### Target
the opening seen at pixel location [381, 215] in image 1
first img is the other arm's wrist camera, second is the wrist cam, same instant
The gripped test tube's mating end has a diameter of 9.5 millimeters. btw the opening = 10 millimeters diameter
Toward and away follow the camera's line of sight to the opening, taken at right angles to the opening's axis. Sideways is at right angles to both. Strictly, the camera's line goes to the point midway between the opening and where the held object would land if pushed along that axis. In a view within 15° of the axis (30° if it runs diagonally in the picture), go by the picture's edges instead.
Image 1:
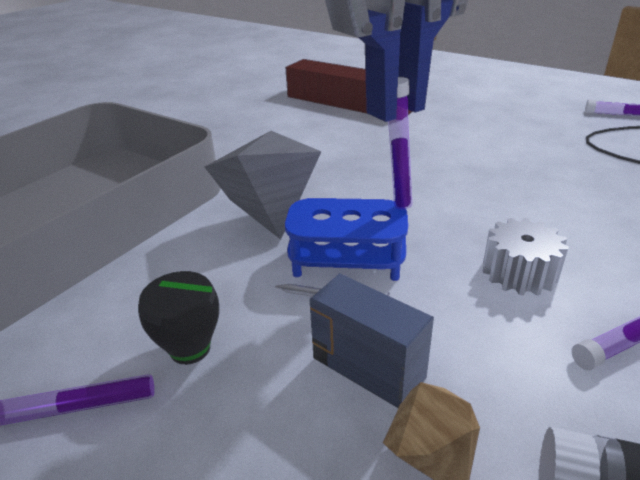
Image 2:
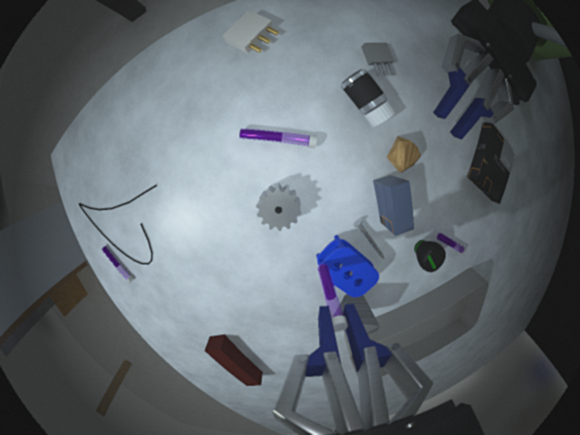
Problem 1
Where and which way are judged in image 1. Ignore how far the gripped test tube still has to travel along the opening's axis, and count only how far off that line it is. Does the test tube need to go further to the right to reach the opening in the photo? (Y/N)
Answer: N
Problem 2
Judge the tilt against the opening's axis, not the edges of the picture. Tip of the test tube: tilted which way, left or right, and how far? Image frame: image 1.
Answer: 6° to the right
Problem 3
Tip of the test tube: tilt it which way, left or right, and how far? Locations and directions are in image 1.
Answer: 6° to the left
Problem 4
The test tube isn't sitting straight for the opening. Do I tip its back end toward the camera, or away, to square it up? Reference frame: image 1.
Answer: Toward
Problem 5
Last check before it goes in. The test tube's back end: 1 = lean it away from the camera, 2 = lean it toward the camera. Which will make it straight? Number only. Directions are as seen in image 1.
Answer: 2
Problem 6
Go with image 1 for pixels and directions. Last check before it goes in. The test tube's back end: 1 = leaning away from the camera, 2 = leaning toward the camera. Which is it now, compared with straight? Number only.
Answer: 1
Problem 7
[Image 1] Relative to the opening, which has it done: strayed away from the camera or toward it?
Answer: away
